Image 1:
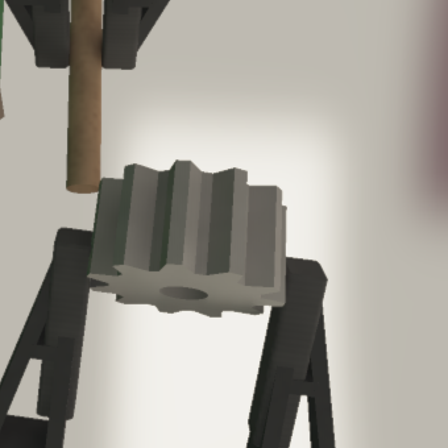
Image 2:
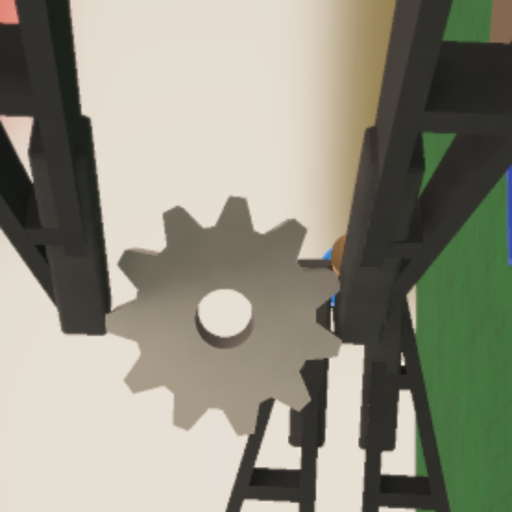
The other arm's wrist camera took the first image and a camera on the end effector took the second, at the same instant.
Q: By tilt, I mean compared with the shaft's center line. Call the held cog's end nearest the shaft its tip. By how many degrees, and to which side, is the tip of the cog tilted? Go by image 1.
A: 6° to the right
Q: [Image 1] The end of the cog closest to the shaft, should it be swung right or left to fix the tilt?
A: It should be swung left.
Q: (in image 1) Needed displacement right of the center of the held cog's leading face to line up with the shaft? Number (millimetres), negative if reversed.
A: -21
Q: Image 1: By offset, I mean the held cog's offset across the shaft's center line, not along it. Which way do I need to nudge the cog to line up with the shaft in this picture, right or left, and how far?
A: Left, 21 mm
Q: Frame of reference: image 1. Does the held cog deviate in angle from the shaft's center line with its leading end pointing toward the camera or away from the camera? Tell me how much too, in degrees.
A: 6 degrees away
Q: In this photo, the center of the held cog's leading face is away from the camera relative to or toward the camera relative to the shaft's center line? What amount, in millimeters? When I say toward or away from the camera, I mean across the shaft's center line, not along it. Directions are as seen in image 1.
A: 9 mm toward
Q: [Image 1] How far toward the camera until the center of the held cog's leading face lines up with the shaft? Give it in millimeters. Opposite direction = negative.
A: -9
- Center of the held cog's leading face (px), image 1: (190, 198)
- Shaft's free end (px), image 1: (83, 189)
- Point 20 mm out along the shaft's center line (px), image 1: (81, 286)
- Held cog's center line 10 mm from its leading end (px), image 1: (187, 248)
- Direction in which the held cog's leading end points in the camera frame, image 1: [0.13, -0.90, 0.42]
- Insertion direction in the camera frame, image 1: [0.01, -0.94, 0.33]
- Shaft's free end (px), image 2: (352, 254)
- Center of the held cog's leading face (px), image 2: (225, 309)
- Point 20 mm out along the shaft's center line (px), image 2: (352, 245)
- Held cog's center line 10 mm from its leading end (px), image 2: (224, 314)
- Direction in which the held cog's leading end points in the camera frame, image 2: [-0.01, -0.21, 0.98]
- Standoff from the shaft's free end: 4 mm
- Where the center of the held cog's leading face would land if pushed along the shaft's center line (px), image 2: (227, 310)
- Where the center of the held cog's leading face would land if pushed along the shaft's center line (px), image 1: (190, 176)
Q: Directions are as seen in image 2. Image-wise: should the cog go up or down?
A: Up
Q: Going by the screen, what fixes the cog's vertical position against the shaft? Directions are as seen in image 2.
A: Bring it higher
